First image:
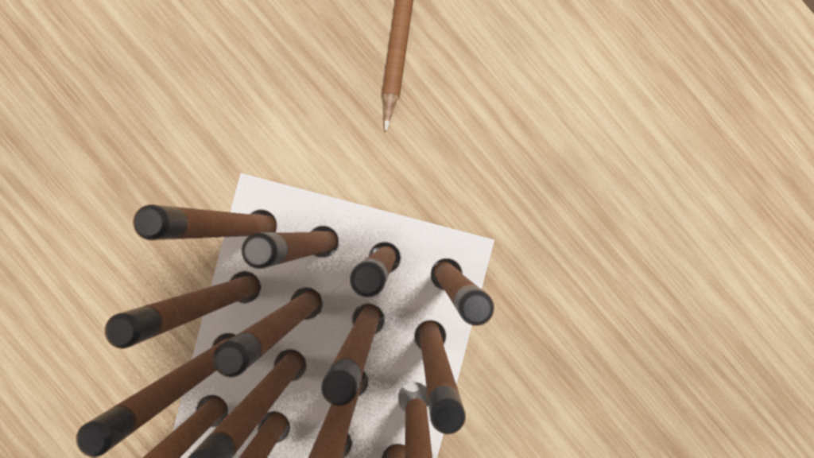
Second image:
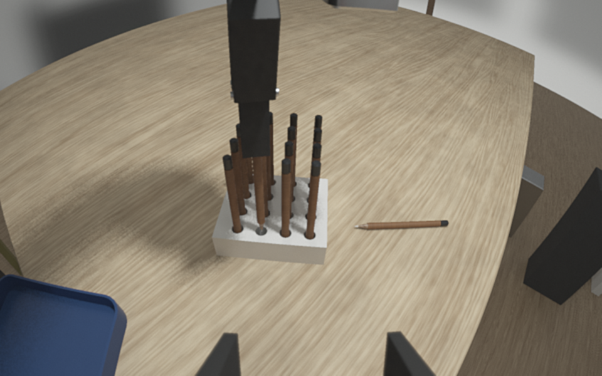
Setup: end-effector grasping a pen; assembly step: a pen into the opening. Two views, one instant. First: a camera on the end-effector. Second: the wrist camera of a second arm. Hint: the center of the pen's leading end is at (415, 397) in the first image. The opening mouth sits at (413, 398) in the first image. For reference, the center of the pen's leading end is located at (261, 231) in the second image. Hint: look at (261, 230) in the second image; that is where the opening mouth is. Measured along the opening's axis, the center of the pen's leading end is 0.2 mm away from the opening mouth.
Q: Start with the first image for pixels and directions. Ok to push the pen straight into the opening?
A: Yes. It's lined up and straight, so slide it straight in.
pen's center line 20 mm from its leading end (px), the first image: (416, 416)
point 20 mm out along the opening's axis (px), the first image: (414, 418)
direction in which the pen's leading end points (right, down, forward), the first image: [0.00, 0.00, 1.00]
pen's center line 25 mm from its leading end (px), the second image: (260, 212)
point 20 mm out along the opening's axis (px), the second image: (260, 216)
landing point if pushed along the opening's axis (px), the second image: (261, 231)
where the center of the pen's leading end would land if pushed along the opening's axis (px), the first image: (415, 396)
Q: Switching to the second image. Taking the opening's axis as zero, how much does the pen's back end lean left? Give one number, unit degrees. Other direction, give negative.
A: 0
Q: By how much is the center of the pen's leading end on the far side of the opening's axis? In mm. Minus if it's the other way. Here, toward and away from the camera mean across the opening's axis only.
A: -1
